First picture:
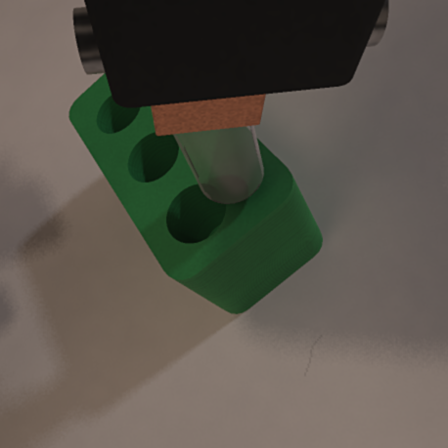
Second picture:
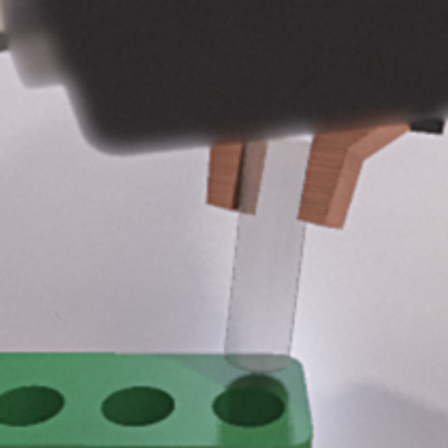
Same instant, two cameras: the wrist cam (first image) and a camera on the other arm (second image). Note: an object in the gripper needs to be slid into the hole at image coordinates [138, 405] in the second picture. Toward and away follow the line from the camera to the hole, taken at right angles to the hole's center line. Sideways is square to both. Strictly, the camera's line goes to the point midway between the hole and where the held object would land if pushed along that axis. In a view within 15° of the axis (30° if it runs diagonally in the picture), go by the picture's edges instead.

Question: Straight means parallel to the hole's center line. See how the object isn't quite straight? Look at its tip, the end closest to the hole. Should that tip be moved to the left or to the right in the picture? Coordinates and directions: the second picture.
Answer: Right

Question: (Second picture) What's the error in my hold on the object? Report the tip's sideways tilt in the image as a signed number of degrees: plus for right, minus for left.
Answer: -5.4°

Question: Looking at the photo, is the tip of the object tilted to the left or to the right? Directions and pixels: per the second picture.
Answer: To the left.

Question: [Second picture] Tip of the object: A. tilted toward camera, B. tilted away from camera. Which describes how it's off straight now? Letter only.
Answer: A

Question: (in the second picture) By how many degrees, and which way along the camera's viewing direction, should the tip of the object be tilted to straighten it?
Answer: 8.8° away from the camera

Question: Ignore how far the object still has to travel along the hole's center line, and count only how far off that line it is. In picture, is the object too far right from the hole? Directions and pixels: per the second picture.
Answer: Yes

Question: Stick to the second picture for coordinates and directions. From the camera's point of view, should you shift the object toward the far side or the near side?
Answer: The near side

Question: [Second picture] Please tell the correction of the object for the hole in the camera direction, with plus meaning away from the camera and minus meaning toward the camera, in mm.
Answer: -11.0 mm

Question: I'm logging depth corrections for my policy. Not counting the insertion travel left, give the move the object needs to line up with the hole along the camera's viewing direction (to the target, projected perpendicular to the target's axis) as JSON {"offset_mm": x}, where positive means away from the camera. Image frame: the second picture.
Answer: {"offset_mm": -11.0}
